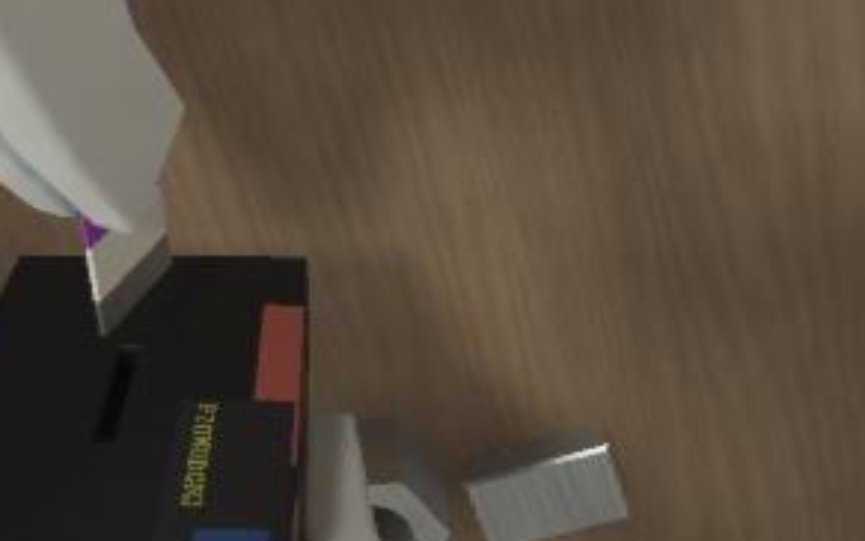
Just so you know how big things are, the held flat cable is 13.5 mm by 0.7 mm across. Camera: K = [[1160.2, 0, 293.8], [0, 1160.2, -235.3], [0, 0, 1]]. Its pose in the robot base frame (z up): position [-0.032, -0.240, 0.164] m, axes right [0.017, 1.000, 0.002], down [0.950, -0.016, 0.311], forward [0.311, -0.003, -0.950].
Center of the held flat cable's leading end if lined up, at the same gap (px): [115, 324]
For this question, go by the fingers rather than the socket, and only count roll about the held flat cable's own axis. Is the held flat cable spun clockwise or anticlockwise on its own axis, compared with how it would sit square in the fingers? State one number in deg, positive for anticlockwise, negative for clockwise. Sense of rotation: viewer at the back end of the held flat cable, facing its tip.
0
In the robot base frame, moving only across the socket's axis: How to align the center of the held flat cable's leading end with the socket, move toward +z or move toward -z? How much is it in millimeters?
+z, 4.6 mm
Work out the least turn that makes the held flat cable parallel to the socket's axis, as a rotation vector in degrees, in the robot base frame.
[1, -1, -7]
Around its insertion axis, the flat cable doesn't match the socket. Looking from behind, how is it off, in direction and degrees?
Clockwise by 23°
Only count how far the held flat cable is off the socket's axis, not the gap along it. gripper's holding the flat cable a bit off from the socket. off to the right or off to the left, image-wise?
to the right
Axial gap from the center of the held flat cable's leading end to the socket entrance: 7.7 mm
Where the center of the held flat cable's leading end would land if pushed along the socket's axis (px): [140, 361]
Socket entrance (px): [117, 390]
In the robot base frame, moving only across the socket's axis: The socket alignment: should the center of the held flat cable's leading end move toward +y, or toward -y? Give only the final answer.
-y
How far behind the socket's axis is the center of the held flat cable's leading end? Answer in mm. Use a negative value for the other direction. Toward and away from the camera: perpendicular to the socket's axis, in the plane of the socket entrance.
4.4
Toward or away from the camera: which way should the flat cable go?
Toward the camera
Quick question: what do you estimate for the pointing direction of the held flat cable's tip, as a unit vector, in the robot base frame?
[0.98, 0.12, 0.16]
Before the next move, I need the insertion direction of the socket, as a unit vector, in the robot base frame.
[0.98, 0.00, 0.18]
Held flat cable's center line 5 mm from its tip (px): [131, 256]
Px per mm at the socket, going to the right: 9.5
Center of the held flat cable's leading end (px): [138, 297]
